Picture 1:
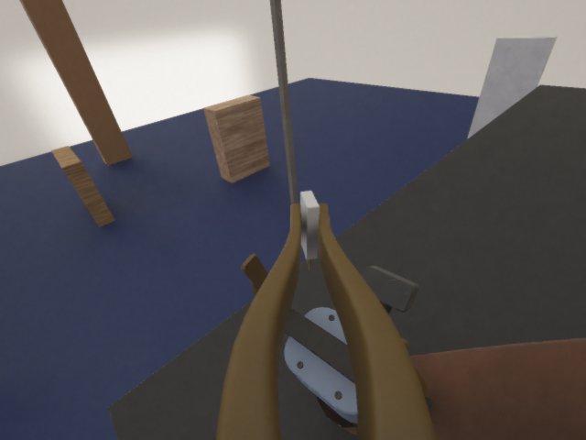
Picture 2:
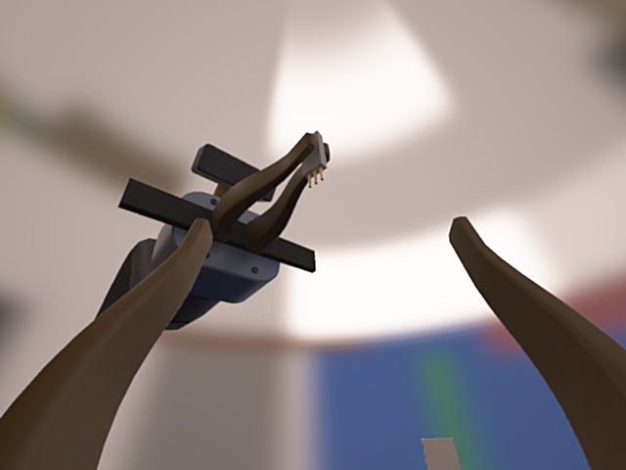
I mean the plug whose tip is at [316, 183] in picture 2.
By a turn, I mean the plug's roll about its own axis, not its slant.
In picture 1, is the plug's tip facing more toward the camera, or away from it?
Away
